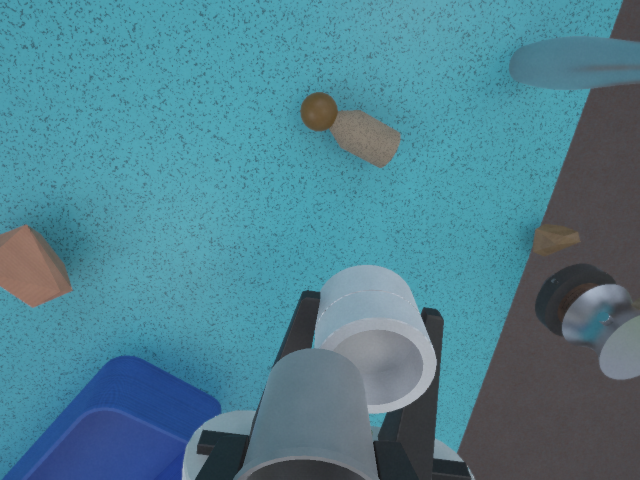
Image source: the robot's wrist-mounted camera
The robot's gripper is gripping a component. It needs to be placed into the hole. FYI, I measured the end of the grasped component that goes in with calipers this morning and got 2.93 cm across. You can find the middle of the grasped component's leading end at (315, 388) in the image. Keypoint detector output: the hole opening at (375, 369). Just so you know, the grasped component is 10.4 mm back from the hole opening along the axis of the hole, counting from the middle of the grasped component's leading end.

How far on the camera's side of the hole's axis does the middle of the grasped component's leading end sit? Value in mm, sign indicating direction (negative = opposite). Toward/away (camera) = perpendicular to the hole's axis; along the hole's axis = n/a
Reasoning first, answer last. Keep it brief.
Leading end at (315, 388), hole at (375, 369)
Gap along the axis ≈ 10.4 mm
Pushed straight in, it lands at (316, 364)
Its miss has a component of 8.1 px toward the camera
Scale that way ≈ 2.41 px/mm
Offset = 8.1 / 2.41 = 3.4 mm
So: 3.4

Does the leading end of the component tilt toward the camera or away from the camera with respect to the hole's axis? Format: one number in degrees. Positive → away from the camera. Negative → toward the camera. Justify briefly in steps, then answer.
If it were straight, the component would be seen about 44° from end-on
It's seen about 42° from end-on
Its back end leans 44 - 42 = 2° toward the camera, so its leading end points away from the camera
So: 2

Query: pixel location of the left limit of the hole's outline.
(327, 372)

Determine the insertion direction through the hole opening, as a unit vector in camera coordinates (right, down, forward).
[0.01, -0.40, 0.92]

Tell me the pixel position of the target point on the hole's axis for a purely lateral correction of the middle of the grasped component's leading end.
(379, 393)
